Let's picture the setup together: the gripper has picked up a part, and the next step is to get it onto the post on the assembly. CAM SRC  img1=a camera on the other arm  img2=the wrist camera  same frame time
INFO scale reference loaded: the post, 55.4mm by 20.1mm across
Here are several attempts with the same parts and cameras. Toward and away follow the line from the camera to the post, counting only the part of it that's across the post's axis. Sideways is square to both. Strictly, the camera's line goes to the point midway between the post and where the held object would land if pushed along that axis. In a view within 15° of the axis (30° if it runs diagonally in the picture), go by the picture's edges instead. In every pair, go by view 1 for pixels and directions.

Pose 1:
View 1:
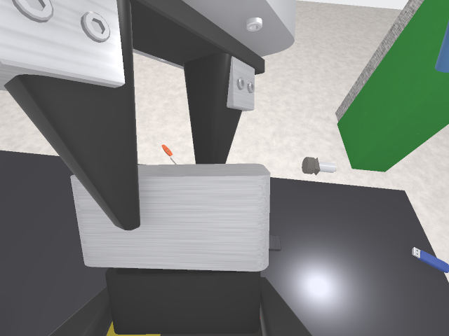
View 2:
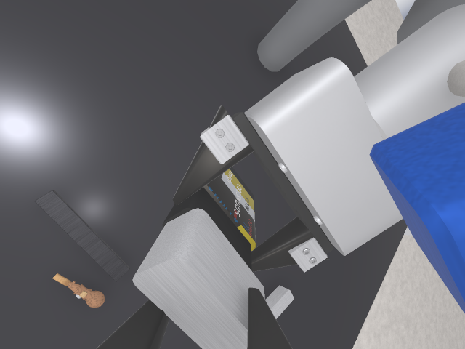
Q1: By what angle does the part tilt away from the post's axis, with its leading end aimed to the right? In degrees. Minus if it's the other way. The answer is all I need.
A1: -0.3
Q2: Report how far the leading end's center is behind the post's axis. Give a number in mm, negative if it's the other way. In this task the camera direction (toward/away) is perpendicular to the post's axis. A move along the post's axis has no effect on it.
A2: -6.5
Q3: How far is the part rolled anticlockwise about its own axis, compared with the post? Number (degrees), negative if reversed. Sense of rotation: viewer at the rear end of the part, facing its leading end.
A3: -3.5
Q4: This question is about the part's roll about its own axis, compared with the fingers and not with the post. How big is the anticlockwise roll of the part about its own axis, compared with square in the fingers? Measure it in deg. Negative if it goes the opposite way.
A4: +30.7

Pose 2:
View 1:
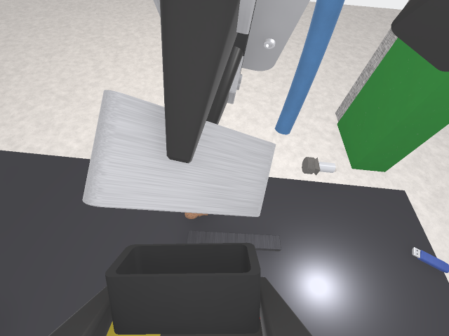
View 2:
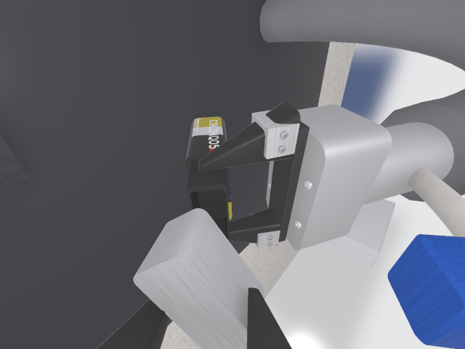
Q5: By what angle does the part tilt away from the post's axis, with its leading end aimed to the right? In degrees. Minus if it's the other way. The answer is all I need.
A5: -15.4
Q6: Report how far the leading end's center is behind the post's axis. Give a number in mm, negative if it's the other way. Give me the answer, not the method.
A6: -2.6
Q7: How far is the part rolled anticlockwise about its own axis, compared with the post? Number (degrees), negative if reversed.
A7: +29.9
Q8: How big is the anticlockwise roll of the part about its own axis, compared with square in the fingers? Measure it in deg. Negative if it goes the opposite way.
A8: +29.9

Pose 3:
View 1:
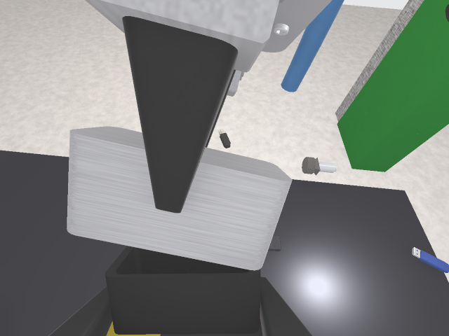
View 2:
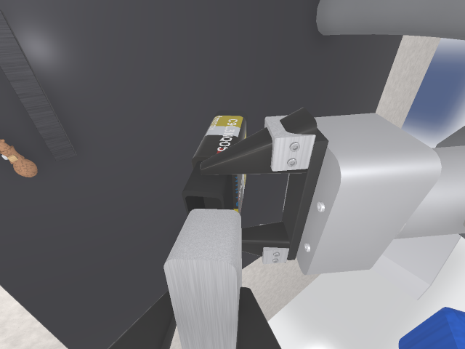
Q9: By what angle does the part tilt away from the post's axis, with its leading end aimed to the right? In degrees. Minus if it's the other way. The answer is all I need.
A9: -13.2
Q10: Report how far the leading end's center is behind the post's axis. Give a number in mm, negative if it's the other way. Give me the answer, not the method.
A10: -7.9
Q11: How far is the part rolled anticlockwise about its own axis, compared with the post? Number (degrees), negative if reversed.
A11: +1.0
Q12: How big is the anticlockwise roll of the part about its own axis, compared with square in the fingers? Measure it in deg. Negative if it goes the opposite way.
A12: 0.0

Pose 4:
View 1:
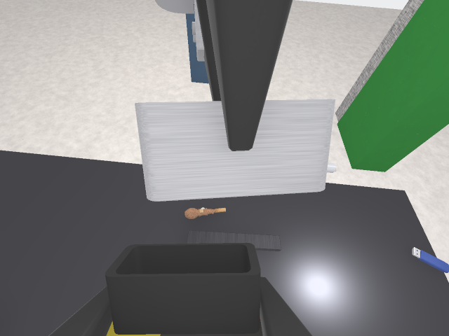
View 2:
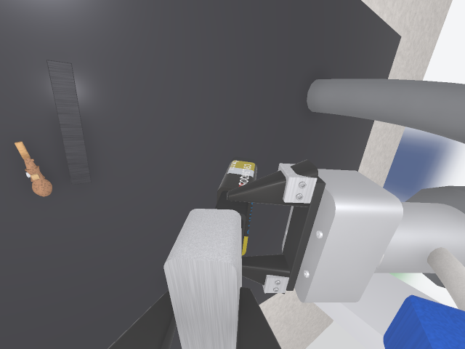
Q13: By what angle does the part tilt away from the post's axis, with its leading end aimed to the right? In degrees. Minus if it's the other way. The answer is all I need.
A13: +0.2
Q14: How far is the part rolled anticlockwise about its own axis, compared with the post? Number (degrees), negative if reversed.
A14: +6.2
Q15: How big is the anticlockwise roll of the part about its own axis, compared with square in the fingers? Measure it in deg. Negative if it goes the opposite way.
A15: 0.0

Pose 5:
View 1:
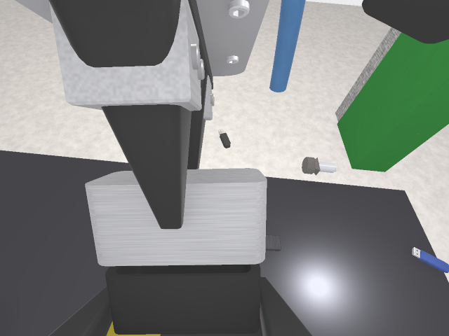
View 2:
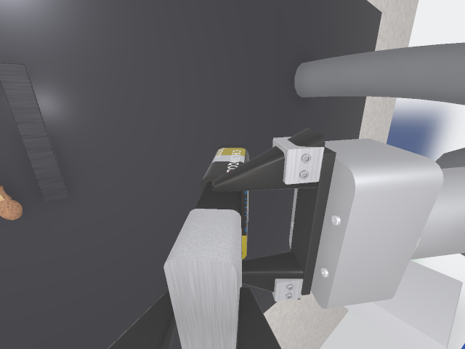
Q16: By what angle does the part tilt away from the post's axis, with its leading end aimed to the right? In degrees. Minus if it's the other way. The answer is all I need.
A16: 0.0
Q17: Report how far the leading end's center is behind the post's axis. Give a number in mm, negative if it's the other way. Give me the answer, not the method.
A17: 0.0
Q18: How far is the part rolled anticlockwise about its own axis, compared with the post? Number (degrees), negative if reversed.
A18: 0.0
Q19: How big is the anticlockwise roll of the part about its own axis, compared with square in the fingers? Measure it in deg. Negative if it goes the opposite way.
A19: 0.0

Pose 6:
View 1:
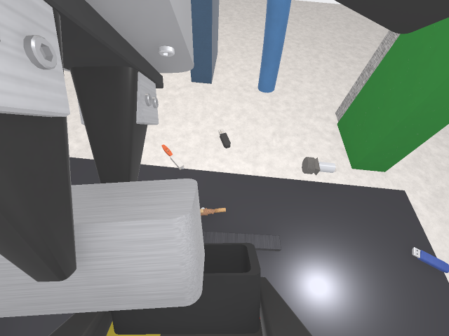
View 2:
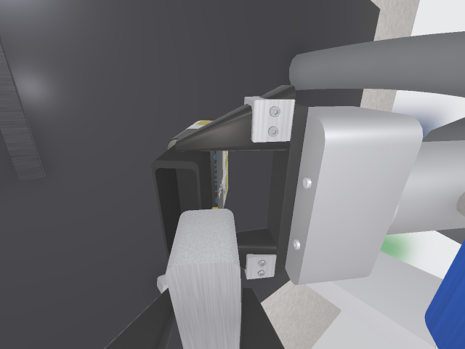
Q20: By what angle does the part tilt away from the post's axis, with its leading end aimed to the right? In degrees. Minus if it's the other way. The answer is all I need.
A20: +5.0
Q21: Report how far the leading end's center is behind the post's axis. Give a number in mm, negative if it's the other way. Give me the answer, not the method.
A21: -4.7
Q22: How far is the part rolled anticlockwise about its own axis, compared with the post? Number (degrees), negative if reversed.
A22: +1.7
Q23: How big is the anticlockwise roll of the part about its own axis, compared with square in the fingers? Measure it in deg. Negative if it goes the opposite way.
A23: -0.2
